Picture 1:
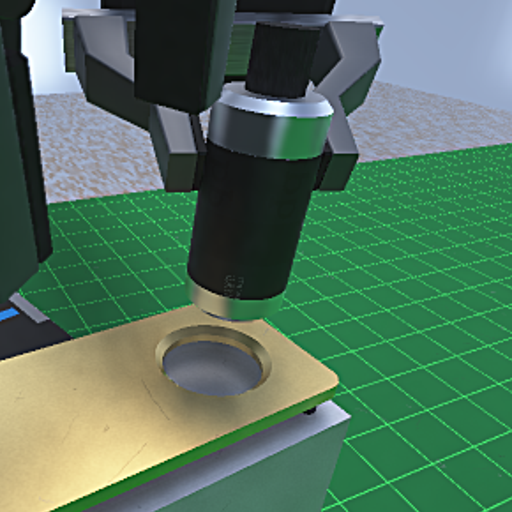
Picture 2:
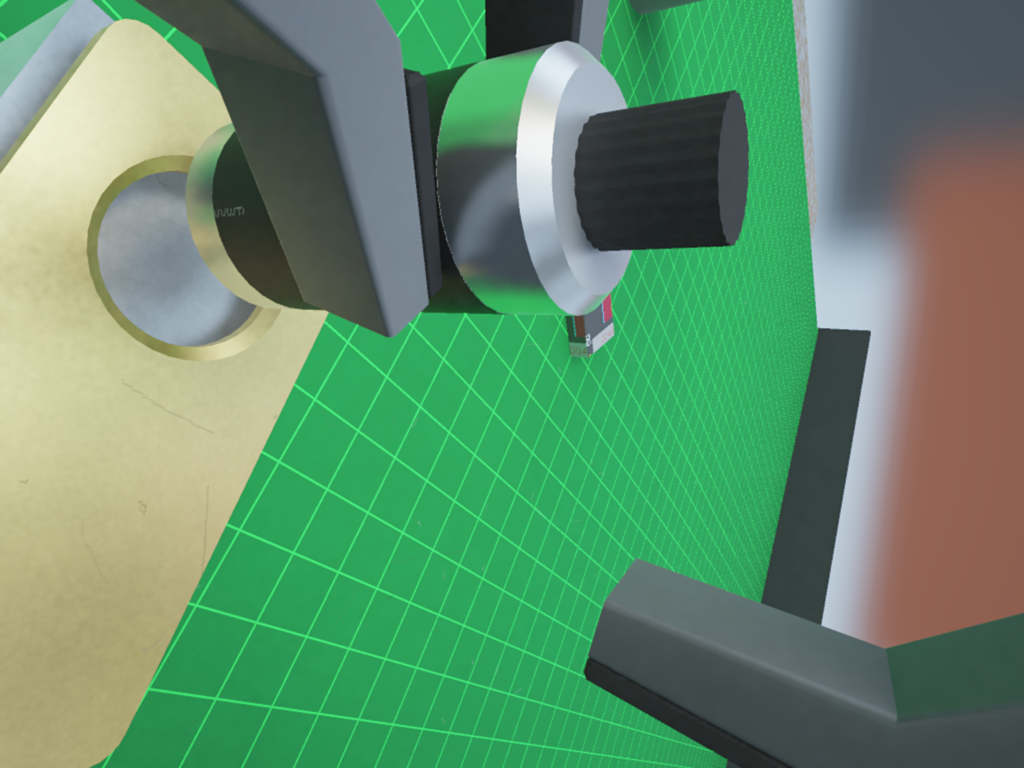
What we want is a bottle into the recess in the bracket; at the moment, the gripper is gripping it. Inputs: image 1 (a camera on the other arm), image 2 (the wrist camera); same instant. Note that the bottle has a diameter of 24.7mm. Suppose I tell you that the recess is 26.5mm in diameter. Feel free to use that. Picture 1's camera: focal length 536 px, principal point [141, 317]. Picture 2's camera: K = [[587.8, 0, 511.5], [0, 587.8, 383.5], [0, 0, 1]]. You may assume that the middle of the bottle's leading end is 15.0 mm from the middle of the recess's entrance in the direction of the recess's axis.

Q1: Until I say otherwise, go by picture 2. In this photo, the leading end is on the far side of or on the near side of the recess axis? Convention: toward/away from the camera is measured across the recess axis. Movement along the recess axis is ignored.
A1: far side

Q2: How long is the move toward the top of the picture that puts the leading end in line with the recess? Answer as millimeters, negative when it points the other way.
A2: -5.6

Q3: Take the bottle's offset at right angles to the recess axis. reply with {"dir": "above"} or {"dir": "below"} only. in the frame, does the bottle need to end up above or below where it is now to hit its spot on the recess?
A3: {"dir": "below"}

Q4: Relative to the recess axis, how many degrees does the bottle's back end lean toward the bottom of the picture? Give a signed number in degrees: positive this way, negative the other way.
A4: -1

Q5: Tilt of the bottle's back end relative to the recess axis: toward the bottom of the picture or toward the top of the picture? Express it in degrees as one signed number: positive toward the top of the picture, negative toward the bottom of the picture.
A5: 1

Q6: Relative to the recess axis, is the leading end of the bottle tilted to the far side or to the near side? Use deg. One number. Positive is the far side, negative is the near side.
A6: -3
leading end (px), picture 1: [231, 299]
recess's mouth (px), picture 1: [212, 357]
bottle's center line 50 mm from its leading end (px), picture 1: [274, 91]
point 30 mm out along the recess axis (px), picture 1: [225, 254]
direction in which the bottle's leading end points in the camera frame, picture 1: [-0.09, 0.83, 0.55]
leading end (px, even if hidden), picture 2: [265, 218]
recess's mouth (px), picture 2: [202, 261]
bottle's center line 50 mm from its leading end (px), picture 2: [603, 184]
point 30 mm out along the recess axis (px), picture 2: [331, 260]
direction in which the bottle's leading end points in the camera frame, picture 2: [-0.85, -0.08, 0.52]
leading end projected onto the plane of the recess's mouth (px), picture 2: [207, 223]
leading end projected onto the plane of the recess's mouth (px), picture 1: [224, 347]
